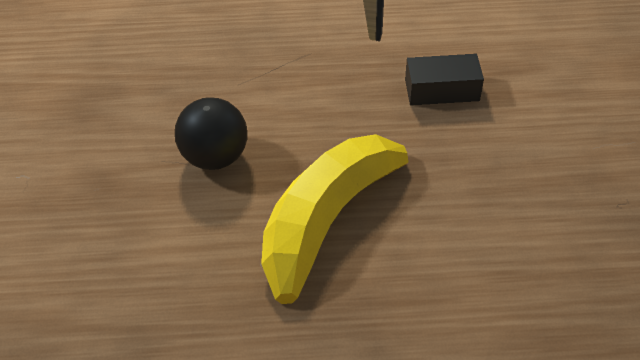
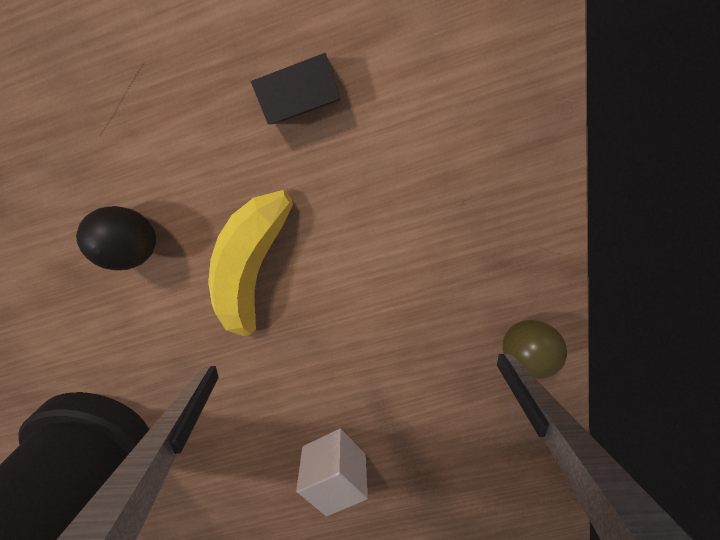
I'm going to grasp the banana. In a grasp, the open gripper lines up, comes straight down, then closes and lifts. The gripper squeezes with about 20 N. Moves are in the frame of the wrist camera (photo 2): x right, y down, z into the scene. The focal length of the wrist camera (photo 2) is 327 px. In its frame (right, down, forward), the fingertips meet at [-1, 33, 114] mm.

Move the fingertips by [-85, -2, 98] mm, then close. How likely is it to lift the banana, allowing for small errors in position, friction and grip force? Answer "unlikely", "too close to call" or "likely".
too close to call
